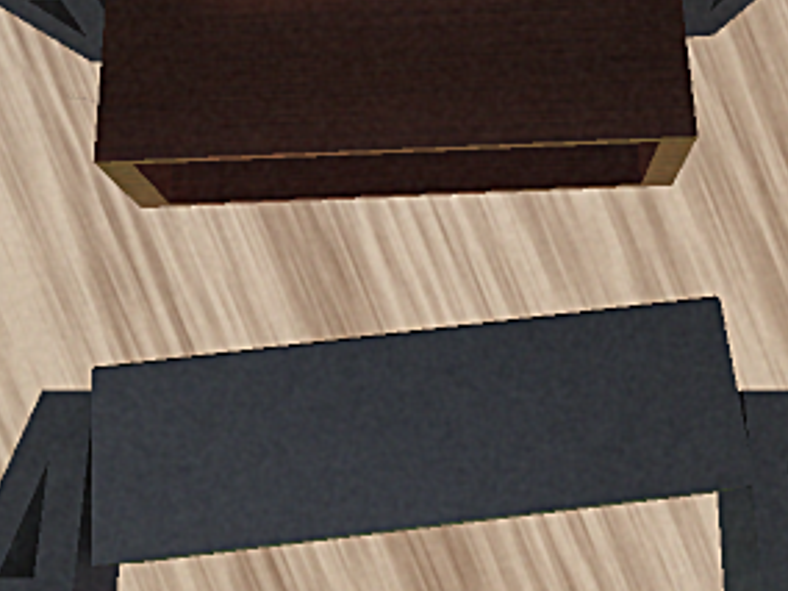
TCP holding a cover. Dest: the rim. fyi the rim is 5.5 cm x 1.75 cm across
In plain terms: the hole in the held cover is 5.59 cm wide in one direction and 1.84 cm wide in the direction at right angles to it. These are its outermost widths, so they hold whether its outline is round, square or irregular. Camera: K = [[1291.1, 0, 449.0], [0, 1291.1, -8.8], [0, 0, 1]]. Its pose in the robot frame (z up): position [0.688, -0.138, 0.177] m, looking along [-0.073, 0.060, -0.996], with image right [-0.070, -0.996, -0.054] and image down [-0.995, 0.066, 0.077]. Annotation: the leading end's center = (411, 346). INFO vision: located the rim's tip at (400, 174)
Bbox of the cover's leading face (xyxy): [90, 294, 719, 391]
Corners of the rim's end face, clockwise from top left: (93, 162), (698, 136), (672, 185), (140, 208)
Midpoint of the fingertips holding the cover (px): (420, 398)
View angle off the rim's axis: 75°
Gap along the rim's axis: 1.48 cm
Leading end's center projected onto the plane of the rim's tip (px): (407, 200)
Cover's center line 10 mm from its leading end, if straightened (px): (414, 452)
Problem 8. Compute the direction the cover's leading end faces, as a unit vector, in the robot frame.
[0.89, 0.07, -0.45]
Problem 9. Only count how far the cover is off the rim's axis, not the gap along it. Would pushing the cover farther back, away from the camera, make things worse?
Yes
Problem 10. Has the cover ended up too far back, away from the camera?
Yes
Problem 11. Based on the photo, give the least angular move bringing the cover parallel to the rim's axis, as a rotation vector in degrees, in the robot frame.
[-2, 0, -4]
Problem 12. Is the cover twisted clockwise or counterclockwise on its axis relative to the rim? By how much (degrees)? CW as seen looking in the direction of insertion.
2° clockwise
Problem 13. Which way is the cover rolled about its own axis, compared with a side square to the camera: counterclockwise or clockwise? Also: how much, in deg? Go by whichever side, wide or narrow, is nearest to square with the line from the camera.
0°
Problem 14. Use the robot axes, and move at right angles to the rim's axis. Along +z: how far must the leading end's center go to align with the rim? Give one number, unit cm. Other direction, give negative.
0.91
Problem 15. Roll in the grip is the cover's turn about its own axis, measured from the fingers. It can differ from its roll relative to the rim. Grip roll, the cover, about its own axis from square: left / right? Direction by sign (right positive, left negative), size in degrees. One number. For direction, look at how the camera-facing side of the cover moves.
0
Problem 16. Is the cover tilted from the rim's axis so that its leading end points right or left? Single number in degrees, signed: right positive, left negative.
-4
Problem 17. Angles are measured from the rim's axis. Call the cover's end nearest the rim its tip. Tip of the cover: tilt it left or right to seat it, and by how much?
Right by 4°
